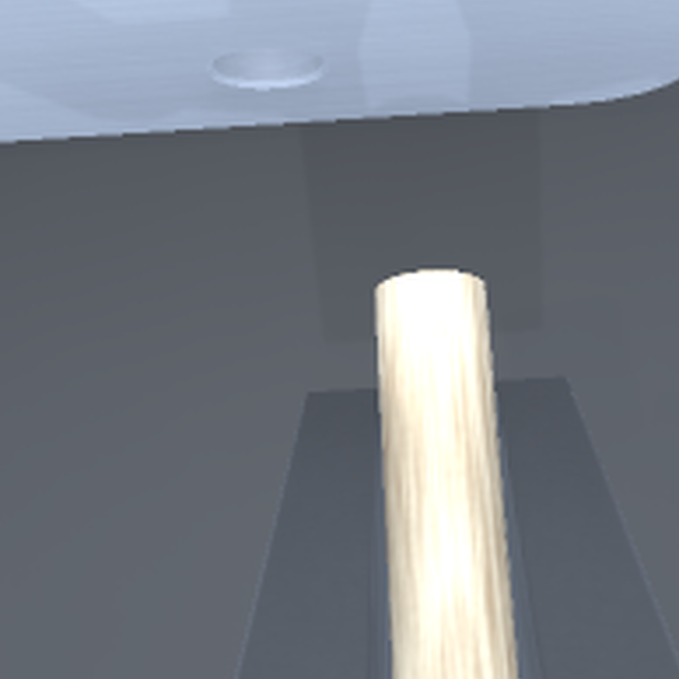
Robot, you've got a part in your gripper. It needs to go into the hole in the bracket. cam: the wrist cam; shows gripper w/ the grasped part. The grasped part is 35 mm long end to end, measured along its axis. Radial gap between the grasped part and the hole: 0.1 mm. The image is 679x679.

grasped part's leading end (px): (430, 289)
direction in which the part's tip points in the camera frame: [-0.04, -0.87, 0.49]
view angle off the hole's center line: 71°
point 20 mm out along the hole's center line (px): (274, 307)
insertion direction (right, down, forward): [-0.05, -0.94, 0.35]
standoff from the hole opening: 19 mm
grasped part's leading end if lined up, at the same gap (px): (274, 290)
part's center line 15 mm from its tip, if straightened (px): (443, 480)
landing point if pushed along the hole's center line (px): (415, 76)
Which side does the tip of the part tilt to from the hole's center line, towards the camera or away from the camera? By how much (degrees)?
9° away
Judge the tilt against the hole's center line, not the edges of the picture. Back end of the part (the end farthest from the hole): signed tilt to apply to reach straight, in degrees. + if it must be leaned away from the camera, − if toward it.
9°
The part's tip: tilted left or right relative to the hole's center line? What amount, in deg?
1° right
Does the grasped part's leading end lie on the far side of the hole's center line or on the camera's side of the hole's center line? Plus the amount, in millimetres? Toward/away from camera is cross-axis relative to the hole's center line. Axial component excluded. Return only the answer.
4 mm to the far side
